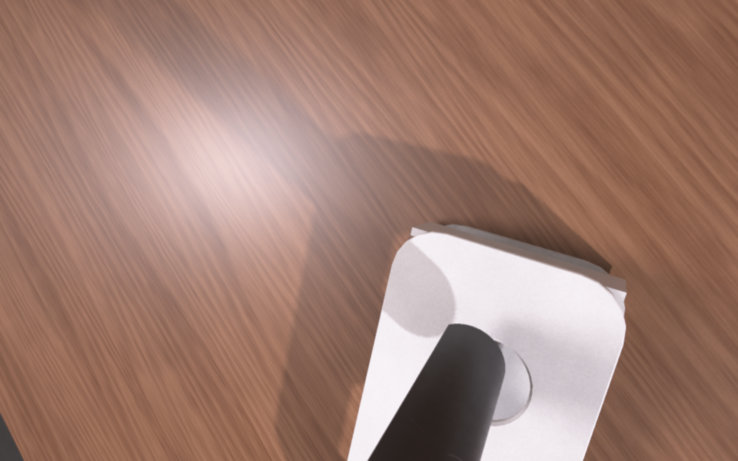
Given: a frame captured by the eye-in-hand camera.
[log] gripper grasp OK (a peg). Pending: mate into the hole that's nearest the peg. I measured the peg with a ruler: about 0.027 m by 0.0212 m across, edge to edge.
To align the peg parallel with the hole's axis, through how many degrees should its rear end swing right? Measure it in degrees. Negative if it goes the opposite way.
-4

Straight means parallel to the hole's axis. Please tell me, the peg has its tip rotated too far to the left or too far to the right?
Too far to the left.

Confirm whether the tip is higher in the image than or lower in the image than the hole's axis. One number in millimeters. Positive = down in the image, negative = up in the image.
-10.6

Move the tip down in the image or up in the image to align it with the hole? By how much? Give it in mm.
Down, 10.6 mm

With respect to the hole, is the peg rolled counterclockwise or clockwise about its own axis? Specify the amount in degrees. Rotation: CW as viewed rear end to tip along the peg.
Clockwise, 2 deg

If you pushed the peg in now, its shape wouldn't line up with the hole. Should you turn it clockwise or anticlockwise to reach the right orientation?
Turn it anticlockwise.

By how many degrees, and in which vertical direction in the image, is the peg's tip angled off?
7° up
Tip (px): (462, 362)
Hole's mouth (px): (484, 381)
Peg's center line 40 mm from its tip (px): (428, 436)
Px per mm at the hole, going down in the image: 2.8
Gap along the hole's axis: 12.6 mm
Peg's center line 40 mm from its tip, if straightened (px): (419, 417)
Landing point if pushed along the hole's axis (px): (472, 349)
